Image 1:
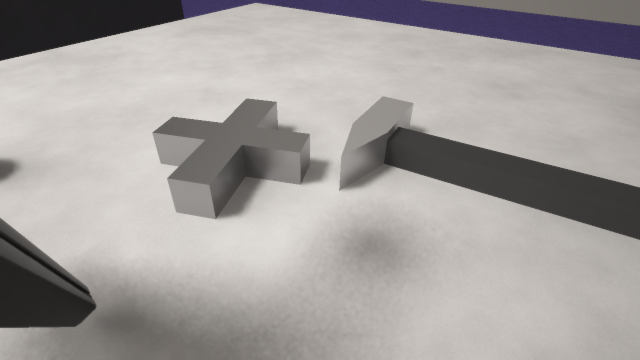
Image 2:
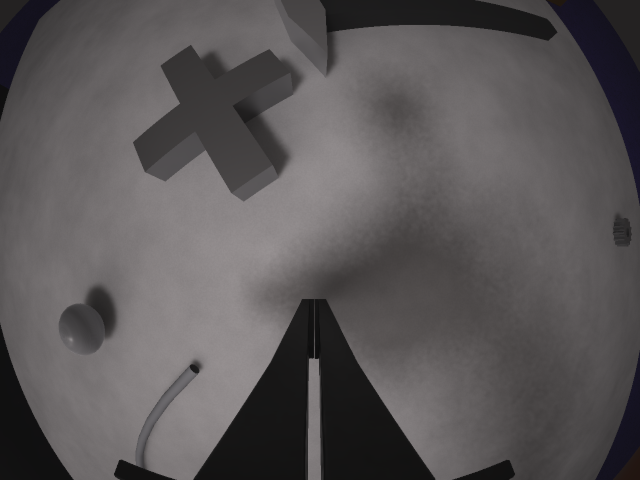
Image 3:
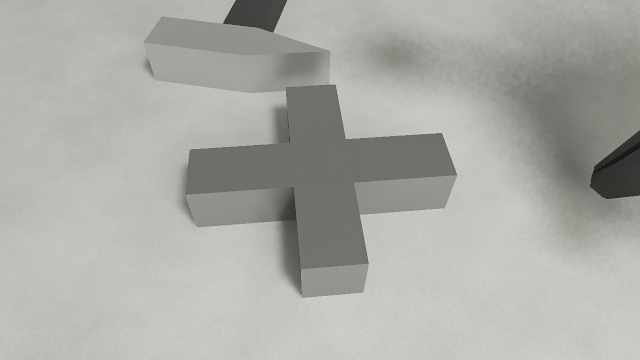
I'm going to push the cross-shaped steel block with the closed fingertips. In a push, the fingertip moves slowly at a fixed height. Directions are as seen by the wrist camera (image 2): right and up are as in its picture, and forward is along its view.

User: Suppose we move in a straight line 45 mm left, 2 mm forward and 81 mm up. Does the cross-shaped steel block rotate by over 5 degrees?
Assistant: No.

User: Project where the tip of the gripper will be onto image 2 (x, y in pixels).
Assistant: [223, 135]

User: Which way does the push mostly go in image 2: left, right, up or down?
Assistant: up

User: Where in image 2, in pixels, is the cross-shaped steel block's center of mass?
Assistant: [212, 113]

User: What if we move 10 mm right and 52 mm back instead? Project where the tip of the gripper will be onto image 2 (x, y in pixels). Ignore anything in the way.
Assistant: [349, 353]
